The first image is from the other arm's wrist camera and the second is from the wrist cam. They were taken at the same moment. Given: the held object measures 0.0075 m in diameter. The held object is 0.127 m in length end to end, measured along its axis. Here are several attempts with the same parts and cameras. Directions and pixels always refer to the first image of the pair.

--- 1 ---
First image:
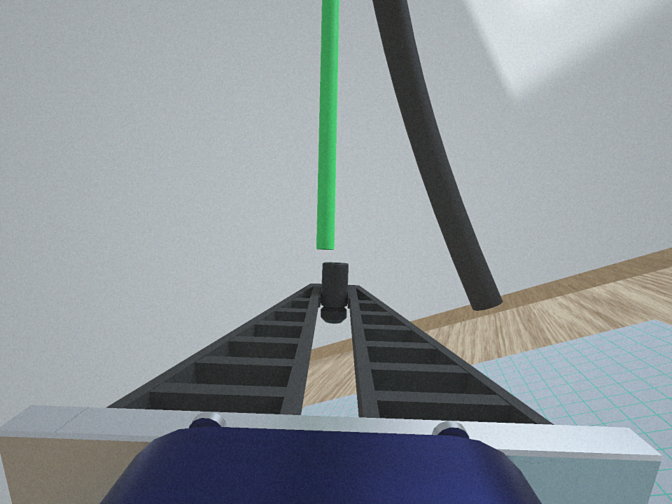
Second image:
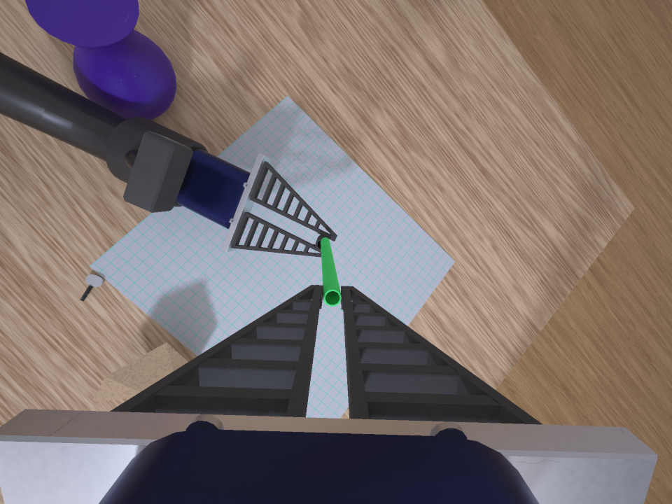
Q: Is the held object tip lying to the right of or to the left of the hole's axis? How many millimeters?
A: Left, 4.4 mm
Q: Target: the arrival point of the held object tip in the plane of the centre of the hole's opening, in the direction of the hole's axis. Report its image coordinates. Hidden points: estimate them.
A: [324, 262]
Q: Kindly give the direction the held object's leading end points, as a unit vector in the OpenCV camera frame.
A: [-0.02, 1.00, -0.04]

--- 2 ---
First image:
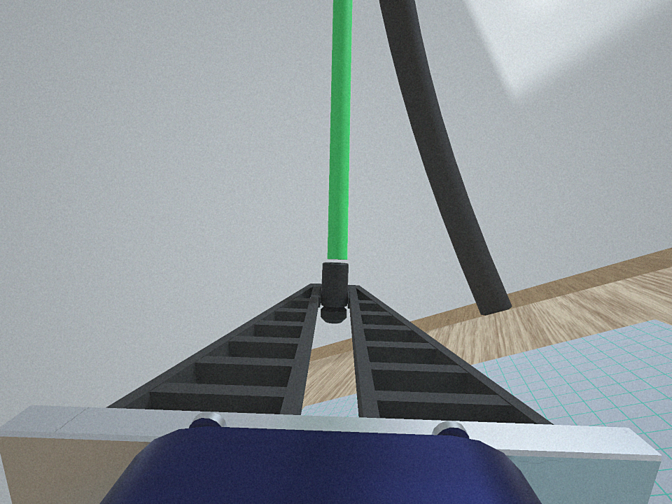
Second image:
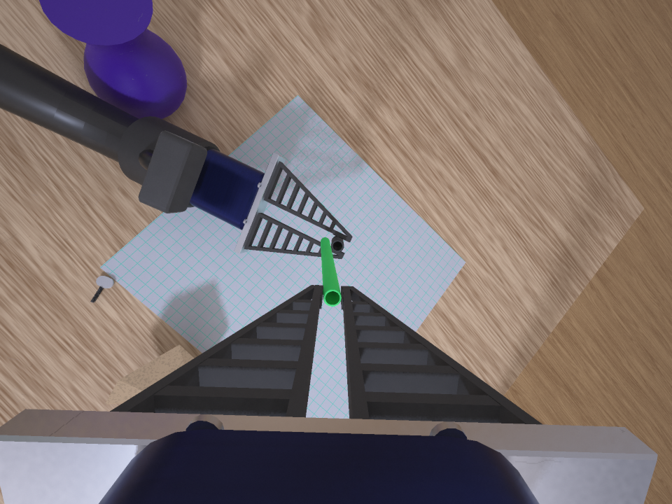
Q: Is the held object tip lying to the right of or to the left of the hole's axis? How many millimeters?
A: Right, 0.6 mm
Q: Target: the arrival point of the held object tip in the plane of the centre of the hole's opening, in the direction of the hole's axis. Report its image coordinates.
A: [337, 264]
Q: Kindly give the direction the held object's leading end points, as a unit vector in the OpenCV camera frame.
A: [-0.02, 1.00, -0.05]

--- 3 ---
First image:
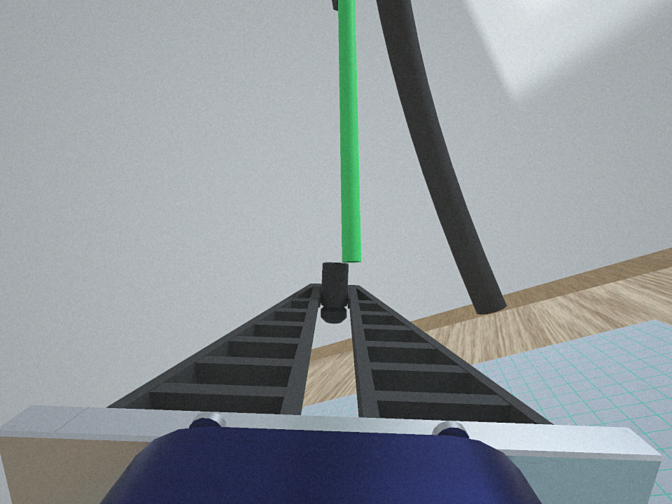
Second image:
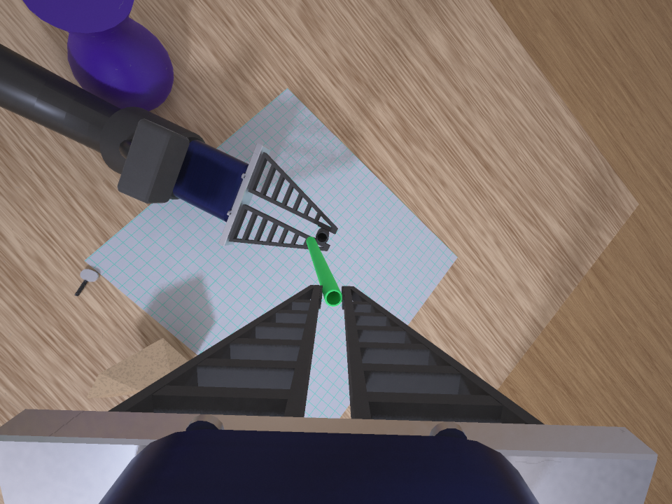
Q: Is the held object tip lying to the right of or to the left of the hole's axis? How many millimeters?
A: Right, 6.4 mm
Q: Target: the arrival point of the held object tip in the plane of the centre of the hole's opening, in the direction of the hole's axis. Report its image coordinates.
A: [351, 264]
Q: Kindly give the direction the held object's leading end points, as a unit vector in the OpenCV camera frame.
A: [0.01, 0.99, -0.14]

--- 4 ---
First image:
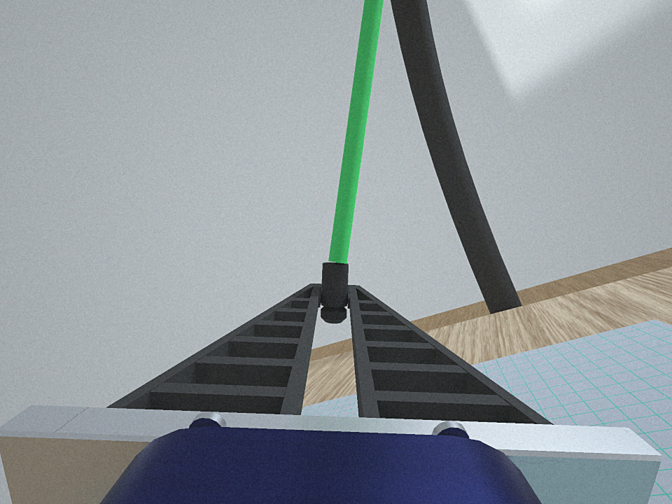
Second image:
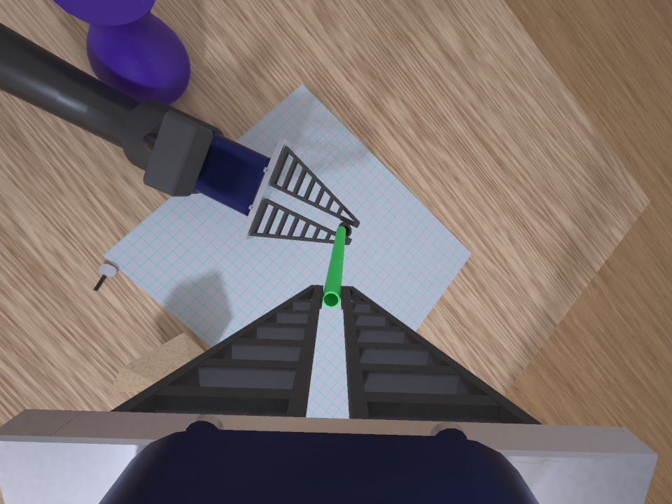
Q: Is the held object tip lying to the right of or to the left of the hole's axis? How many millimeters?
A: Right, 0.8 mm
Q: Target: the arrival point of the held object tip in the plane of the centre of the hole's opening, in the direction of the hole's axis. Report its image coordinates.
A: [337, 263]
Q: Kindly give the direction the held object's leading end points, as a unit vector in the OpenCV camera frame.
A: [-0.14, 0.99, 0.02]

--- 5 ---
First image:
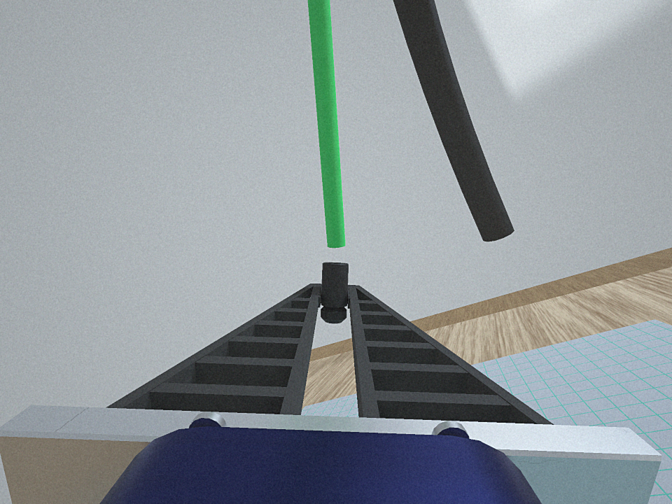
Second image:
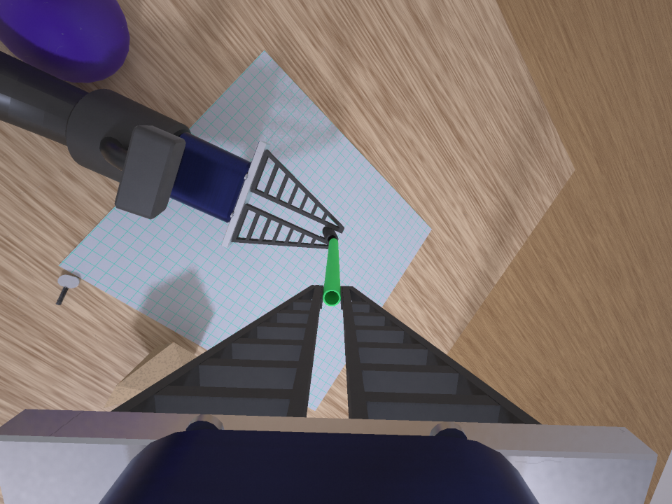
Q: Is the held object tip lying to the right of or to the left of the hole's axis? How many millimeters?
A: Right, 0.1 mm
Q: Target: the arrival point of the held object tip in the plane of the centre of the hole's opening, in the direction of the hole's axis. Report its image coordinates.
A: [335, 262]
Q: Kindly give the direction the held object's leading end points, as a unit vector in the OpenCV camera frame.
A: [0.07, 0.96, 0.26]

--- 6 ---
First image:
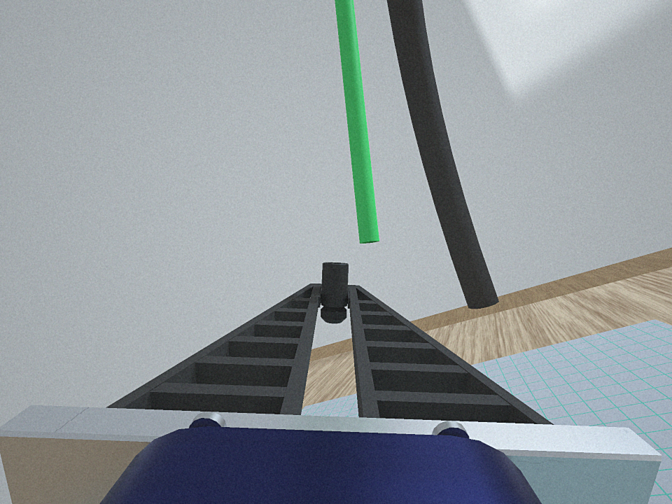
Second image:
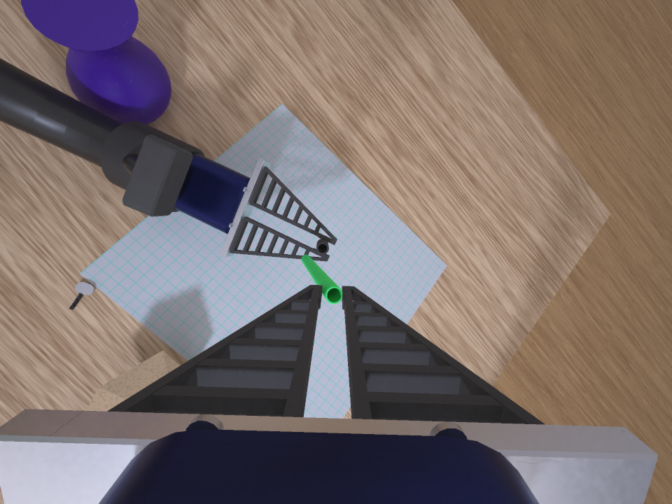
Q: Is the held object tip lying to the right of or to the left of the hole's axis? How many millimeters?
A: Right, 12.9 mm
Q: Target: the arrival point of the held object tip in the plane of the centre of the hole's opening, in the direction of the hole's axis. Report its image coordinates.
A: [368, 265]
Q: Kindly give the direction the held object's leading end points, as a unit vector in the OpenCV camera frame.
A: [0.10, 0.99, -0.08]
